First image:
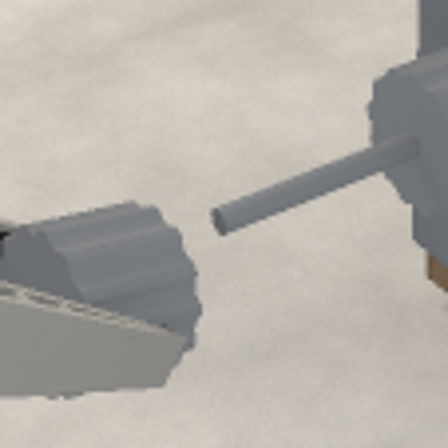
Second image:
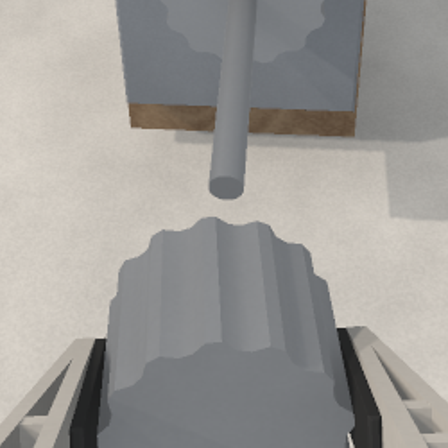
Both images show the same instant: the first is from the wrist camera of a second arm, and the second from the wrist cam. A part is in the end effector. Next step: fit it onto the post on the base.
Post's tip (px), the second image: x=226, y=188
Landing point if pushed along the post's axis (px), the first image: x=220, y=255
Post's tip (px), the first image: x=218, y=222
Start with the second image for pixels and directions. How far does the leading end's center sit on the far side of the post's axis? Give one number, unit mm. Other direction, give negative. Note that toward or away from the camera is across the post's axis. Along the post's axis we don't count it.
8
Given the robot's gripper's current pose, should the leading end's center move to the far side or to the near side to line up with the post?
Near side
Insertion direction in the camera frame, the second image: [0.10, -0.63, 0.77]
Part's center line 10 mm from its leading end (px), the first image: x=104, y=296
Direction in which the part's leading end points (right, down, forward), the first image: [0.78, -0.21, 0.59]
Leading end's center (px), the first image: x=149, y=285
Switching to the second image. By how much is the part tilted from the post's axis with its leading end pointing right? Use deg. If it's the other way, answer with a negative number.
-5
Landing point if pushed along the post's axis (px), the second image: x=227, y=220
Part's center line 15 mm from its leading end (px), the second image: x=223, y=386
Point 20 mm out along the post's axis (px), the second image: x=215, y=301
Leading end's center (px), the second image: x=219, y=306
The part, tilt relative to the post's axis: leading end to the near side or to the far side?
Far side
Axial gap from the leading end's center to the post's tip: 16 mm
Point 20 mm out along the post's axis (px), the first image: x=123, y=260
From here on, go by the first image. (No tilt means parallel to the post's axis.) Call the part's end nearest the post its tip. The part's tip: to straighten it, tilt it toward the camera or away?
Toward, by 14°.
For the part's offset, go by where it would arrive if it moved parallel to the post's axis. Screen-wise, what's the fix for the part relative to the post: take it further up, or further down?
Take it further up on the screen.
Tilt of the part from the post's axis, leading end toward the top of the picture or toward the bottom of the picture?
Down
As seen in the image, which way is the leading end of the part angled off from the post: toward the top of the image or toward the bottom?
bottom
